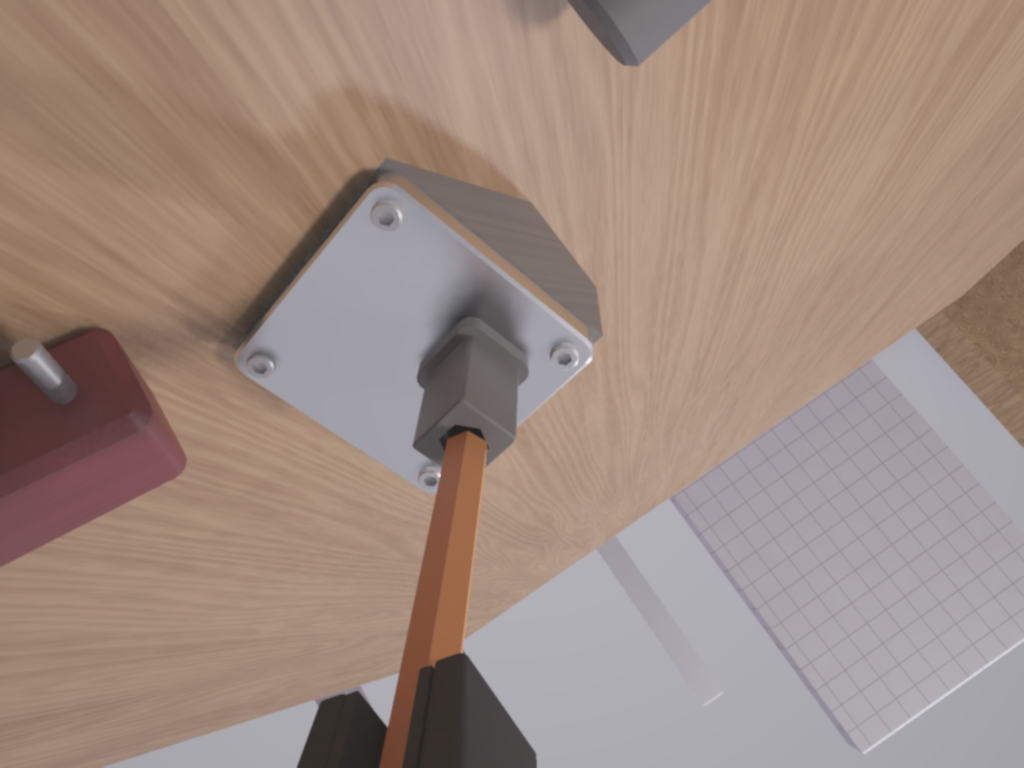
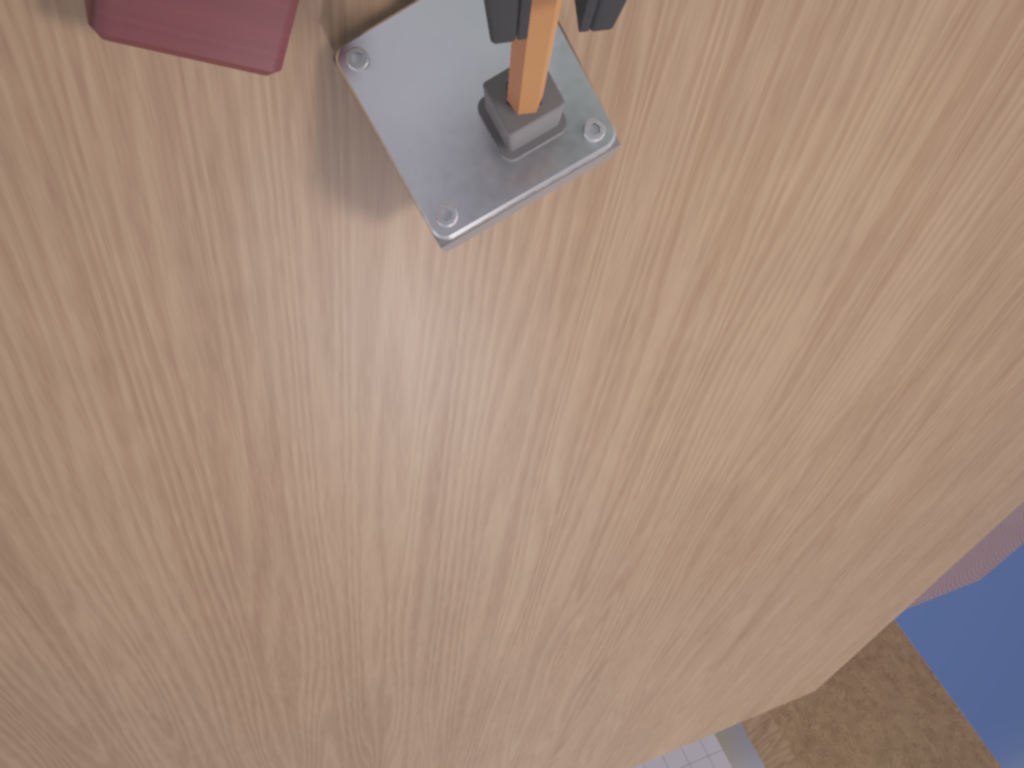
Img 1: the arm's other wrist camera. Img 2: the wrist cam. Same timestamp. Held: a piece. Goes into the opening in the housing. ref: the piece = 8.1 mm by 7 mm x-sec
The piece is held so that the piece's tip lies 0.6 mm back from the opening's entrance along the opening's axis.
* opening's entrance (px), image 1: x=463, y=443
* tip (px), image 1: x=466, y=450
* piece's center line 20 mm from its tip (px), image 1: x=455, y=517
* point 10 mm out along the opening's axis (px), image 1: x=459, y=480
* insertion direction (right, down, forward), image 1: [0.03, -0.55, 0.83]
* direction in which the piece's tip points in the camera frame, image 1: [0.04, -0.46, 0.89]
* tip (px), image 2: x=524, y=97
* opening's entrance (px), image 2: x=524, y=93
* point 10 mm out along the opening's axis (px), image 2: x=524, y=82
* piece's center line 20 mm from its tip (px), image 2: x=529, y=63
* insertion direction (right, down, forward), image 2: [-0.01, -0.12, 0.99]
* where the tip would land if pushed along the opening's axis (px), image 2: x=524, y=98
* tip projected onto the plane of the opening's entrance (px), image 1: x=467, y=448

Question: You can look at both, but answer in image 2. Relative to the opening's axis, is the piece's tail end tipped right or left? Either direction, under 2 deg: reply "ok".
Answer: ok

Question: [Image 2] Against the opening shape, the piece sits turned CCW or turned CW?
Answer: CW

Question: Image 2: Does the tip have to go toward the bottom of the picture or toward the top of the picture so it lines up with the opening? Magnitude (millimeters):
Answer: 1 mm up

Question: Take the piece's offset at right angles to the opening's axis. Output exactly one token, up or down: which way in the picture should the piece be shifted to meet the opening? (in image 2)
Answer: up

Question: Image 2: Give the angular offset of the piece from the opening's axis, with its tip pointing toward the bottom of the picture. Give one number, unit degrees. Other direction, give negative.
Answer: 6

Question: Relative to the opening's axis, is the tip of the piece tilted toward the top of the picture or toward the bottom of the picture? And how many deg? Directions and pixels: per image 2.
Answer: 6 deg down
